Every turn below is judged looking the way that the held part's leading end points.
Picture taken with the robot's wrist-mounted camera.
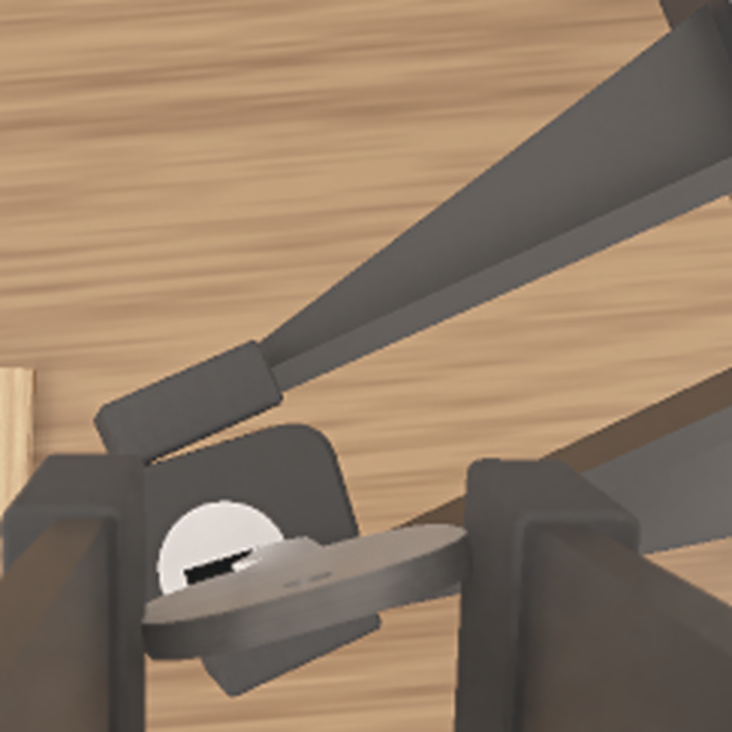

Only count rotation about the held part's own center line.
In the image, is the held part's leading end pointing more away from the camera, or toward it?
Away
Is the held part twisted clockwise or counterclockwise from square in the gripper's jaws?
Counterclockwise
